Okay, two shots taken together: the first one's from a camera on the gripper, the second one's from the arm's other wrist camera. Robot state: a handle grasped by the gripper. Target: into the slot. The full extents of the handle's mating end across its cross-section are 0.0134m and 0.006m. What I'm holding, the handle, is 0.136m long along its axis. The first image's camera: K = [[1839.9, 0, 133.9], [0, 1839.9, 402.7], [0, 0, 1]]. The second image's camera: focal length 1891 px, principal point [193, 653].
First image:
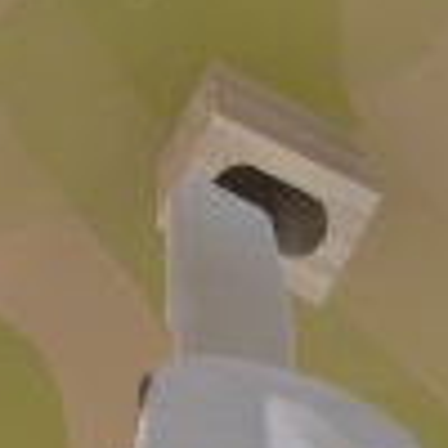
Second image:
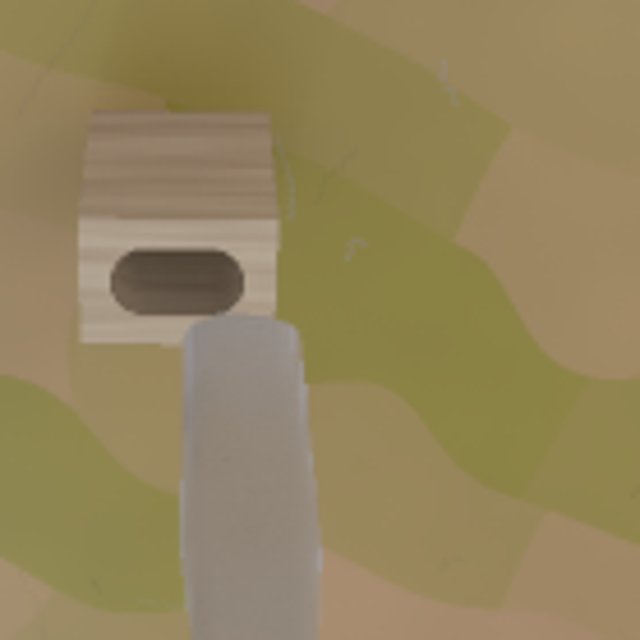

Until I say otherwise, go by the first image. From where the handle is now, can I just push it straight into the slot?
Not yet. Shift the handle 6.5 mm to the right and 3.5 mm toward the bottom of the picture. Then guide it straight in.
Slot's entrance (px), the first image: [268, 211]
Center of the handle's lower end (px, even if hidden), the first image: [218, 207]
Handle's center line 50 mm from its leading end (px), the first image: [231, 333]
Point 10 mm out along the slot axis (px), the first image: [271, 232]
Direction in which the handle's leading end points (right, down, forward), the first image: [0.02, -0.34, 0.94]
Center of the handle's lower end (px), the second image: [240, 328]
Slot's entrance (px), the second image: [177, 282]
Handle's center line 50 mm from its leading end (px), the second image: [251, 567]
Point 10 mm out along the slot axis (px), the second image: [176, 318]
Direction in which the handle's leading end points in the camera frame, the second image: [0.00, -0.59, 0.81]
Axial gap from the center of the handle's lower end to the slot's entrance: 12.0 mm
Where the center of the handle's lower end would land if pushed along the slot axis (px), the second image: [238, 285]
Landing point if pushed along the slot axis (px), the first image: [217, 184]
